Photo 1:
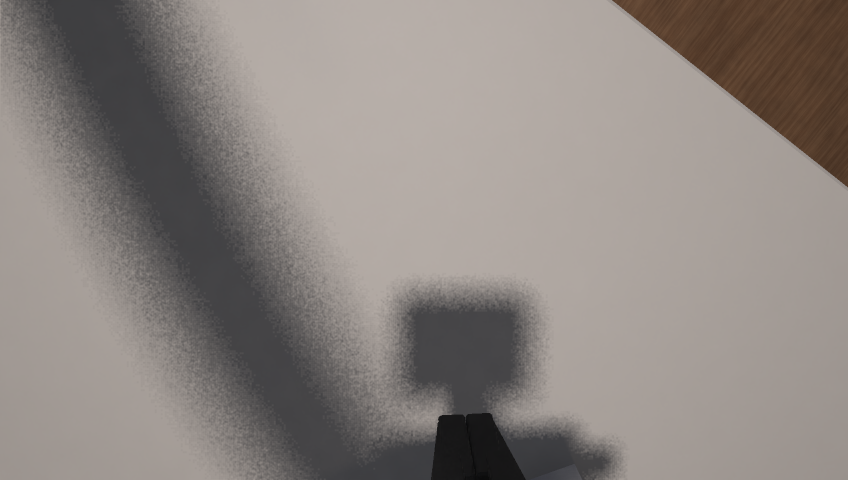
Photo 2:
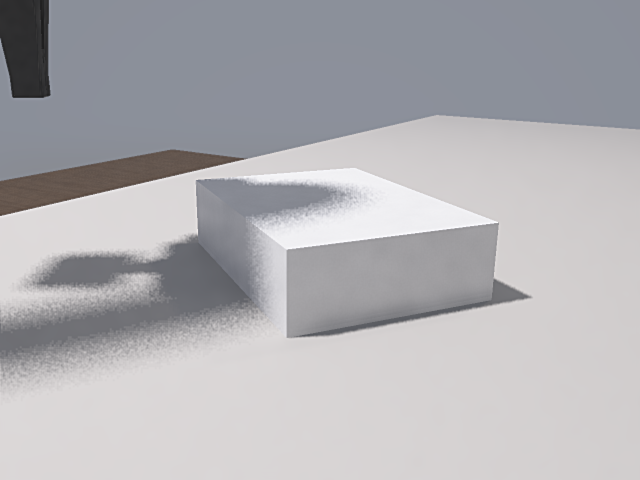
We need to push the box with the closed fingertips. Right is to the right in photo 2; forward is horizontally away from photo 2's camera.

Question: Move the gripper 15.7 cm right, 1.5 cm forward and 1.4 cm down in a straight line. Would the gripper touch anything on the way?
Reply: No.
